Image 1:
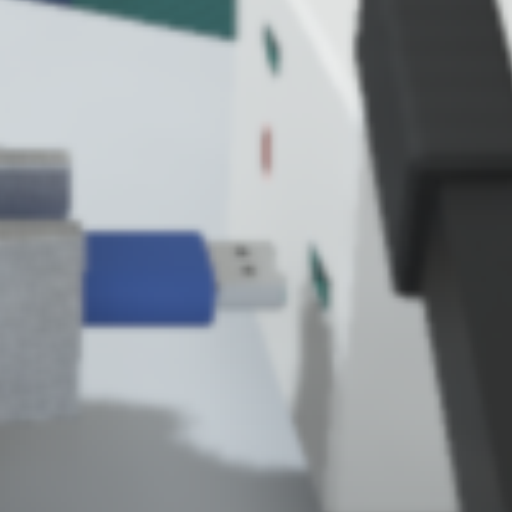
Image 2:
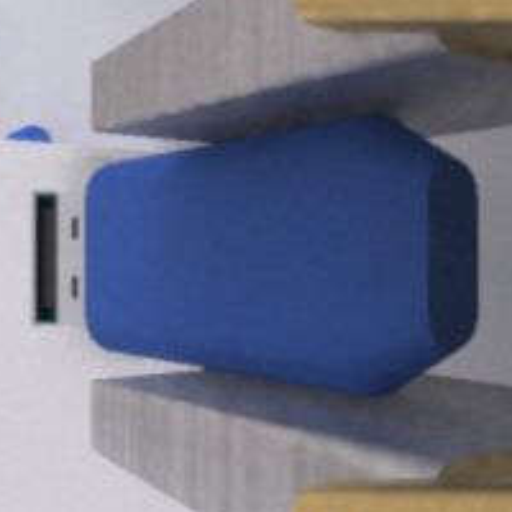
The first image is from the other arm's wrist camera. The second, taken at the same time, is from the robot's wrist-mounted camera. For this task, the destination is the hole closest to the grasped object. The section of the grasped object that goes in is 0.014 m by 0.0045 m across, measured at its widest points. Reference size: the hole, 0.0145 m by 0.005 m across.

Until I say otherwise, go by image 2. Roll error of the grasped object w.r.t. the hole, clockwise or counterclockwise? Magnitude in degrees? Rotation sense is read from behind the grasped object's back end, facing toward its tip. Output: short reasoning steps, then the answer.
Across its tip, its midline runs from (75, 193) to (75, 322)
Matched to the hole, that would run from (75, 193) to (75, 322)
So it's rolled about 0°
=> 0 deg
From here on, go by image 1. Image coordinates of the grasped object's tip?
(278, 277)
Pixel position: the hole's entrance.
(319, 278)
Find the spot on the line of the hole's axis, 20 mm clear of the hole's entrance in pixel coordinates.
(162, 279)
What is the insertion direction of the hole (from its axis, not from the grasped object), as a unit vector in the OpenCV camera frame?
[1.00, 0.00, 0.06]
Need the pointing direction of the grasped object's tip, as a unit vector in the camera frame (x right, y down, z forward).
[1.00, 0.00, 0.06]
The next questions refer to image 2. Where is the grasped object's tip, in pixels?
(75, 258)
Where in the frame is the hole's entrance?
(55, 258)
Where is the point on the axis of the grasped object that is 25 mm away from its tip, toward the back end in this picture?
(210, 256)
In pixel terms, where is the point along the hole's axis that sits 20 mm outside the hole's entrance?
(148, 258)
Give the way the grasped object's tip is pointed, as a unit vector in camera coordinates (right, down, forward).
[-0.58, 0.01, 0.81]
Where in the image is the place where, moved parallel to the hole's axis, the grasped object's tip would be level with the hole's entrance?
(54, 258)
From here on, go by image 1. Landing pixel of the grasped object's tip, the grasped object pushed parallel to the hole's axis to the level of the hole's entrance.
(320, 277)
